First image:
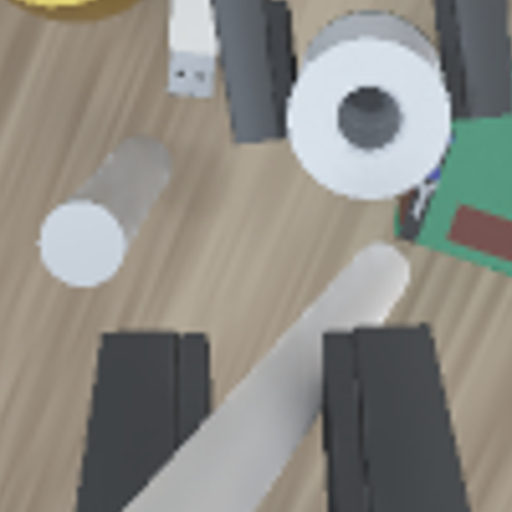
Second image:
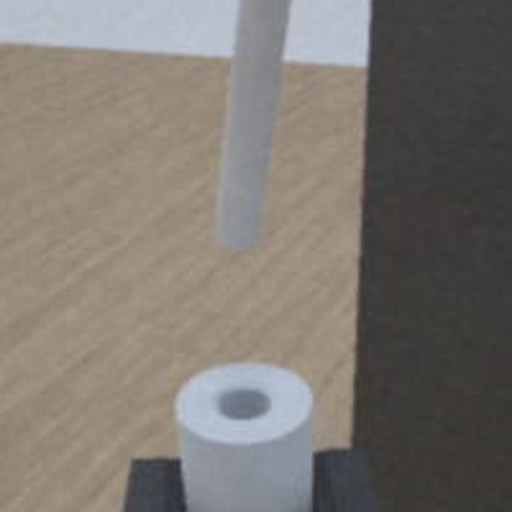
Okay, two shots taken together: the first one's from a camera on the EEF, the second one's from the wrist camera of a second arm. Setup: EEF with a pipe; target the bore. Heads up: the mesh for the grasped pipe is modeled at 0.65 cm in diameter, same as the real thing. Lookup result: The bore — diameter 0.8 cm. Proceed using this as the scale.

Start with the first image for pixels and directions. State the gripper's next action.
Tilt the pipe's tail end 9 deg right and 4 deg down in the image, pivoting on its tip. Shift the pipe 1.7 mm left and 13.4 mm up in the image. Then guide it straight in.
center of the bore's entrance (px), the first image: (368, 119)
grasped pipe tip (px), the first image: (380, 272)
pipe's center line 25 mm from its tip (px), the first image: (337, 326)
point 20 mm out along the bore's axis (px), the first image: (367, 154)
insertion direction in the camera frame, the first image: [0.11, -0.15, 0.98]
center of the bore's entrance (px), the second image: (243, 400)
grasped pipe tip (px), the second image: (235, 237)
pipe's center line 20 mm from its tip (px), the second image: (251, 106)
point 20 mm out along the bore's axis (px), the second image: (237, 278)
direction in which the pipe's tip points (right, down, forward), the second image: [-0.10, 0.80, 0.59]
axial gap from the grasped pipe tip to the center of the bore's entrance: 19.9 mm
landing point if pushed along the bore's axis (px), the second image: (241, 351)
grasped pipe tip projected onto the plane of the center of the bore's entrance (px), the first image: (380, 225)
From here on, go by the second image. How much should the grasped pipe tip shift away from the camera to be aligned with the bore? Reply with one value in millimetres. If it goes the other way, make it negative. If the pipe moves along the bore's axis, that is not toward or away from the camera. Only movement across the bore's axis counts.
-13.5
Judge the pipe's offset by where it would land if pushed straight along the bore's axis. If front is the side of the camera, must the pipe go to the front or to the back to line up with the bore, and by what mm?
To the front, 13.5 mm.
